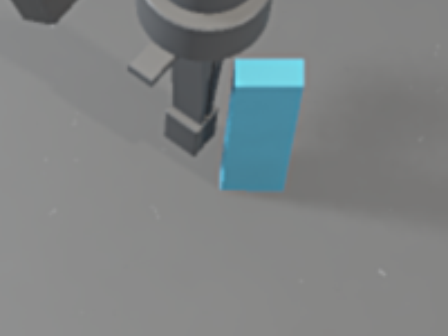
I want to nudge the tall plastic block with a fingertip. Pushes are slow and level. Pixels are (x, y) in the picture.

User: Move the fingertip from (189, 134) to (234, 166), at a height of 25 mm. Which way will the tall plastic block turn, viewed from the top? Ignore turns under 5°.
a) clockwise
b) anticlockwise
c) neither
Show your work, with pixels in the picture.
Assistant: In the picture, it goes mostly right.
The center of mass is at (260, 128). Projected to the push's height, it's at (255, 154).
The push's line passes below the center of mass.
Pushing right, below the center of mass, turns it counterclockwise.
Answer: b
